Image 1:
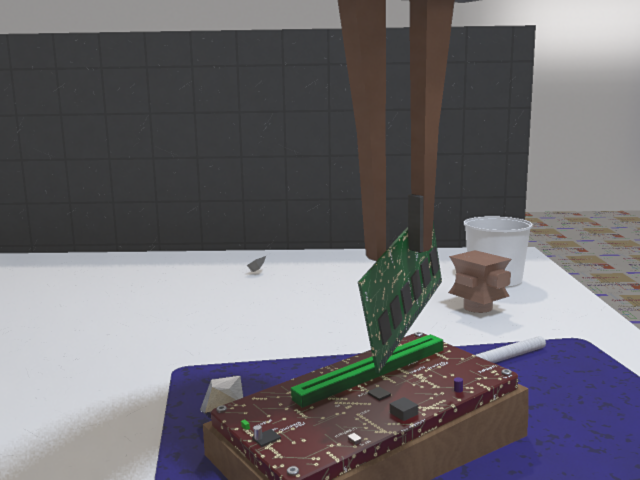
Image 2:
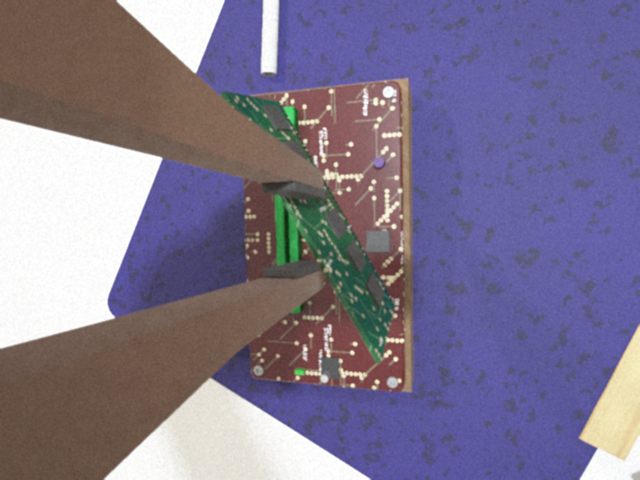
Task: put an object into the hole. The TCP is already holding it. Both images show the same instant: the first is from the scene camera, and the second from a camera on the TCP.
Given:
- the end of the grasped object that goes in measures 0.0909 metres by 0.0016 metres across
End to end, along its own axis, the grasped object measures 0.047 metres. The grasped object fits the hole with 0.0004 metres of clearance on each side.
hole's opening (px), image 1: (371, 362)
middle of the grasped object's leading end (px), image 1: (412, 322)
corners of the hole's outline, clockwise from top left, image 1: (303, 387), (428, 338), (431, 339), (306, 388)
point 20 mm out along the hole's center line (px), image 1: (369, 329)
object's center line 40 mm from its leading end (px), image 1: (400, 251)
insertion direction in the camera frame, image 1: [0.07, 0.96, 0.27]
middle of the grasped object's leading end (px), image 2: (337, 205)
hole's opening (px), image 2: (285, 211)
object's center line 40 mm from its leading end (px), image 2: (308, 226)
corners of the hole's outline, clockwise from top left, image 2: (280, 119), (285, 119), (290, 301), (286, 300)
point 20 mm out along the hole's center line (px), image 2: (270, 212)
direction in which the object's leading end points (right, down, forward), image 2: [0.26, -0.23, 0.94]
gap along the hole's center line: 33 mm
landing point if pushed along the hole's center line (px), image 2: (353, 205)
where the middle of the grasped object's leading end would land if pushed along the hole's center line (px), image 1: (414, 382)

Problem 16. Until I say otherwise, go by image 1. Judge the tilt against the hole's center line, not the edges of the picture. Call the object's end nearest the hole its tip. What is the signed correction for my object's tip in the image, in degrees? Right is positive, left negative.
-6.8°

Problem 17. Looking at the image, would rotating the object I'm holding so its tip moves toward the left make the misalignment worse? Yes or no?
No

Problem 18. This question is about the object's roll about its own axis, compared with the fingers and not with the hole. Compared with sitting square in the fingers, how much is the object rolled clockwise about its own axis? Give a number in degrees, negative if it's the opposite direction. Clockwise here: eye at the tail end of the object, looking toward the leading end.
-27.1

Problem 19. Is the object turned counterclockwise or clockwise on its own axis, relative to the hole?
counterclockwise

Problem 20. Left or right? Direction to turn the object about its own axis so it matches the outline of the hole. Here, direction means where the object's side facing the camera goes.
left

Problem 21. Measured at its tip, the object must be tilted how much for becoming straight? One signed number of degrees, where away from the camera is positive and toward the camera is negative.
-6.2°

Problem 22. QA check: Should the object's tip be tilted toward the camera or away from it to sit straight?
The tip should be tilted 6.2° toward the camera.

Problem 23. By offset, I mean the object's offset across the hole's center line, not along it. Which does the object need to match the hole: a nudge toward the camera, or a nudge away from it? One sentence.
It needs a nudge away from the camera.

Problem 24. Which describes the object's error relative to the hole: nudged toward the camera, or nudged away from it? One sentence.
It's nudged toward the camera.
